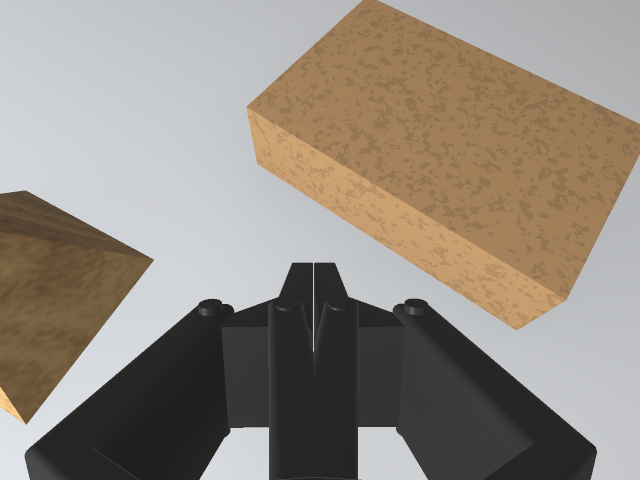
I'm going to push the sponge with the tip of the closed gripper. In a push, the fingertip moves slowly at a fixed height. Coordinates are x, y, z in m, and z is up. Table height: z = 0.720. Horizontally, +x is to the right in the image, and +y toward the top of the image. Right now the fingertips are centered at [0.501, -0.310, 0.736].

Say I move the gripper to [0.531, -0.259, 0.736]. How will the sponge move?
It slides, and turns clockwise by about 10° (seen from above).

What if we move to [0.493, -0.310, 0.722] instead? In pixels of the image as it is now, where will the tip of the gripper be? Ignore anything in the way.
[287, 316]
